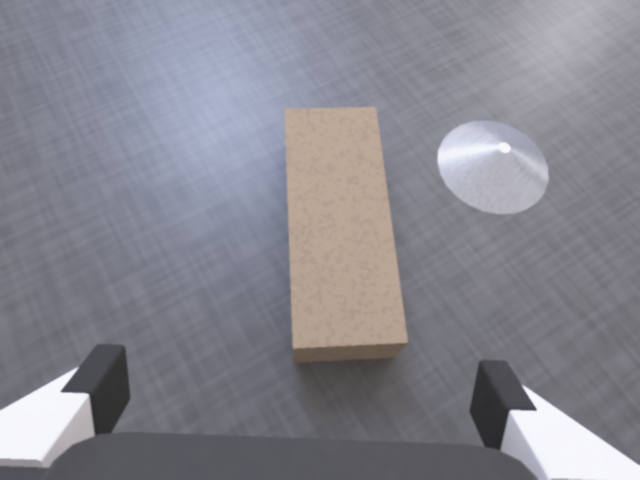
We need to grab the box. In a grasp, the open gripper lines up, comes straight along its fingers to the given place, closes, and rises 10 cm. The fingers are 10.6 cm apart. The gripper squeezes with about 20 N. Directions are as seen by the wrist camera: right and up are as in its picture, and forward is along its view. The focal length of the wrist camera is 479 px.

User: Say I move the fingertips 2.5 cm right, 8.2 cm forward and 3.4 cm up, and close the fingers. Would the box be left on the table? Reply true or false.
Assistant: false

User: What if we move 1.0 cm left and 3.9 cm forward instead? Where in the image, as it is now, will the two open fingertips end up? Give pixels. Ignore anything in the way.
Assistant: (144, 344) and (416, 355)

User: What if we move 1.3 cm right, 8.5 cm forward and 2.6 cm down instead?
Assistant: (225, 378) and (444, 387)

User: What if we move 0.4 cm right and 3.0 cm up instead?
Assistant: (143, 274) and (487, 290)

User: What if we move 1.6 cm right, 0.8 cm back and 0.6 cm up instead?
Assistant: (172, 360) and (536, 375)

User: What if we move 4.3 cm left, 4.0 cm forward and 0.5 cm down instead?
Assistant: (59, 357) and (332, 368)

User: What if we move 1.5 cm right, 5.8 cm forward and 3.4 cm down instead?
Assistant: (217, 413) and (464, 423)

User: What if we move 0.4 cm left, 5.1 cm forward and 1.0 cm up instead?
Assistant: (167, 314) and (423, 325)
